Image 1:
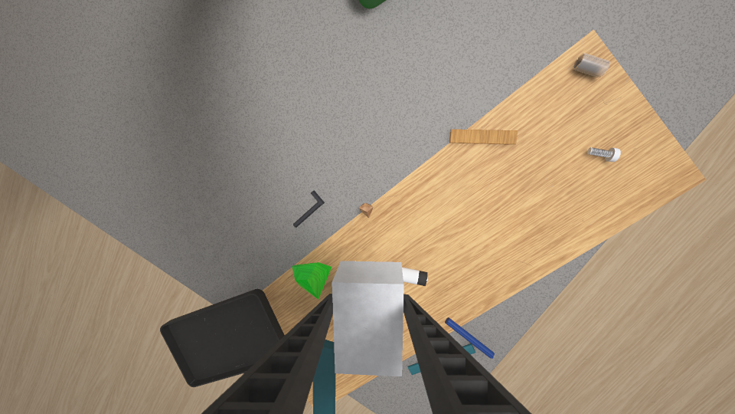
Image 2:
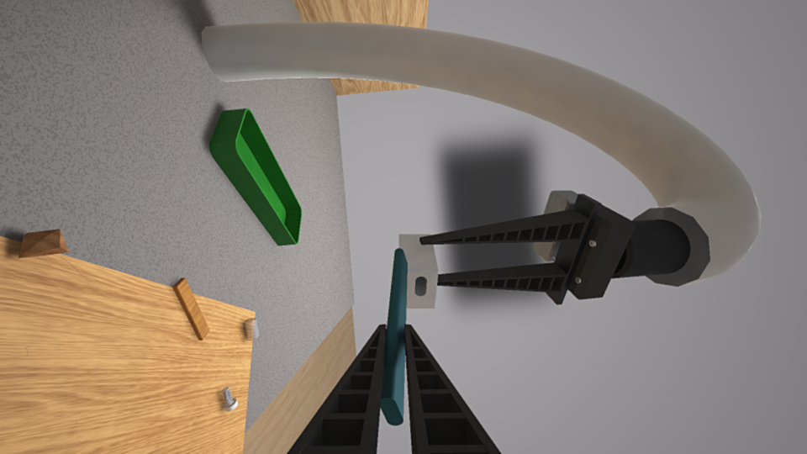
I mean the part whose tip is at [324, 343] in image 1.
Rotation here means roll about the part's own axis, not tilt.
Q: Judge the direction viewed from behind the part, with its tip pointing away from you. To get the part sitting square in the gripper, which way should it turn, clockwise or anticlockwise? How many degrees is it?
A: 17 degrees clockwise
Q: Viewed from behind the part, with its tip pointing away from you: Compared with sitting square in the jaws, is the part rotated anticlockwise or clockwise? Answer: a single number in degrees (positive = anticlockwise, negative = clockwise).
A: 17
